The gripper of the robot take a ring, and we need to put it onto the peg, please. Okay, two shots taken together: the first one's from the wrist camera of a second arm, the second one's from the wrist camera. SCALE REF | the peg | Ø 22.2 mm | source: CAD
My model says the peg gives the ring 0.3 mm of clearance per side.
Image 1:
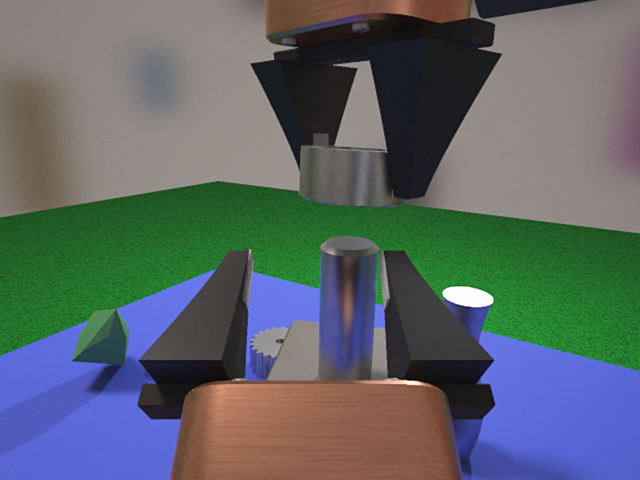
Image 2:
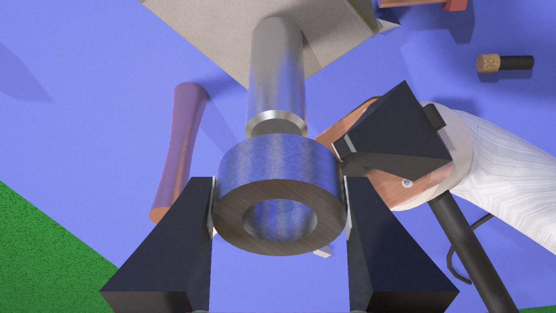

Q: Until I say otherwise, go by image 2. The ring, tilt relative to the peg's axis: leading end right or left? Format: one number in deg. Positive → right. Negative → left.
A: 0

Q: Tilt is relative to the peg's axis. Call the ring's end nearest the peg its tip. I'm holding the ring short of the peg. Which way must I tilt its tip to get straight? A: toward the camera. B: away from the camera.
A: A

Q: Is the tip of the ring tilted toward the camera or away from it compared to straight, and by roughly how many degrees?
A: Away from the camera, 3°
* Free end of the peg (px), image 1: (349, 242)
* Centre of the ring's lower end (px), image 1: (353, 197)
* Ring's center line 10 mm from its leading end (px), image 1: (355, 170)
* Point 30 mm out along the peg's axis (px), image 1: (352, 163)
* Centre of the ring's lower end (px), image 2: (279, 176)
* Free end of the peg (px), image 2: (276, 136)
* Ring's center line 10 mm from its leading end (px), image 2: (279, 201)
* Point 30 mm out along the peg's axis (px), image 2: (276, 208)
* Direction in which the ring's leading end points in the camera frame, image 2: [0.00, -0.73, 0.68]
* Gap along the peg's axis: 0.0177 m
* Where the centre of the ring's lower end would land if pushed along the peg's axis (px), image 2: (279, 136)
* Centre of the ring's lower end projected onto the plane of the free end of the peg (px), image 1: (351, 243)

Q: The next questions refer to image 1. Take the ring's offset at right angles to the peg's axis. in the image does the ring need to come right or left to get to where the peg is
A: left

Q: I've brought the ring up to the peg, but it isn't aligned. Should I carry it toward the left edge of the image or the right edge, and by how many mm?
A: The left edge, 0.8 mm
